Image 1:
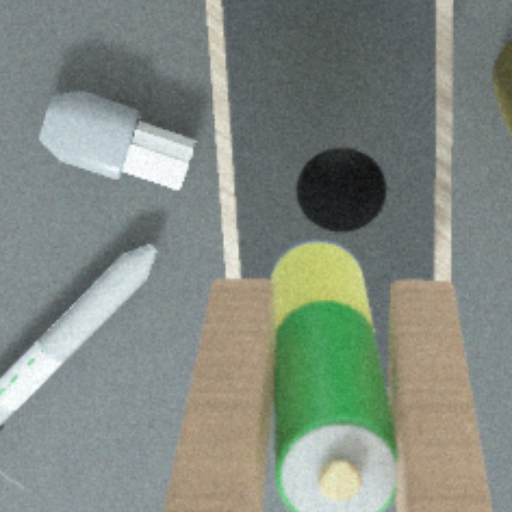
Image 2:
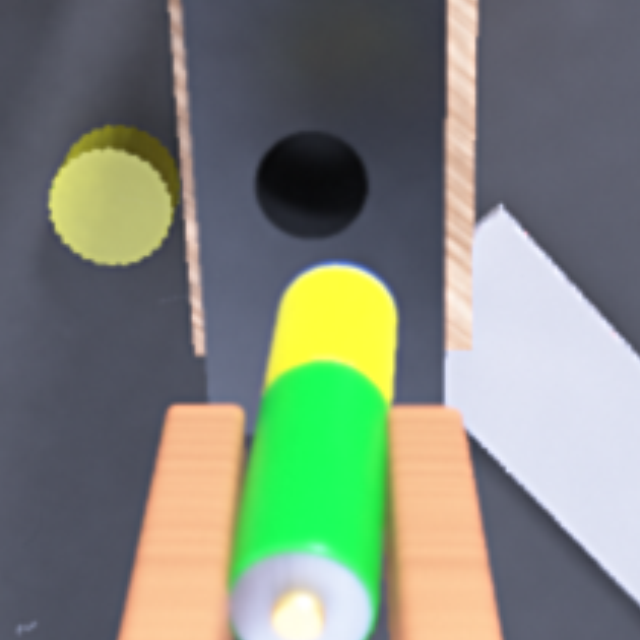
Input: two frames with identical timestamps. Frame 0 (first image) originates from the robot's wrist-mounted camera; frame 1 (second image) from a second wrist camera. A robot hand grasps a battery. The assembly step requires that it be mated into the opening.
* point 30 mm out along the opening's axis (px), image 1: x=344, y=282
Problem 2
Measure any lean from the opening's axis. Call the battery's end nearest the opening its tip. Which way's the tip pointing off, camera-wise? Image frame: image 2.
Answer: Toward the camera.
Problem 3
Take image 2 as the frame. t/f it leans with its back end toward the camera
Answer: false
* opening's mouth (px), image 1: x=341, y=190
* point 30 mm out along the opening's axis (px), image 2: x=302, y=293
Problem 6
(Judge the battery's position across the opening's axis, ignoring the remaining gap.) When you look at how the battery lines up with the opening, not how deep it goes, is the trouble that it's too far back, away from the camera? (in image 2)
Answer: Yes
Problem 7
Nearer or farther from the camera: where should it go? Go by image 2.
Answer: nearer
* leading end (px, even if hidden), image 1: x=316, y=281
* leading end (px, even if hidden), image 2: x=338, y=312
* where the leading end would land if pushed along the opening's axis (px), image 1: x=317, y=183
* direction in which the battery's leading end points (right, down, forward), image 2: [0.07, -0.50, 0.86]
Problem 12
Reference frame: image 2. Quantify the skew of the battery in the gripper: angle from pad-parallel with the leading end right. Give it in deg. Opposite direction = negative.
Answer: 4
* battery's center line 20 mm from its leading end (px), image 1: x=325, y=354
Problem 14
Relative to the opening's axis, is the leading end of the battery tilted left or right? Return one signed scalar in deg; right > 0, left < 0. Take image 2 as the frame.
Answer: 3
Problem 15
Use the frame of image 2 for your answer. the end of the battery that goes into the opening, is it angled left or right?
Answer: right
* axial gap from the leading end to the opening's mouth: 31.9 mm
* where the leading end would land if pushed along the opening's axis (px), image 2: x=341, y=195
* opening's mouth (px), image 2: x=311, y=186
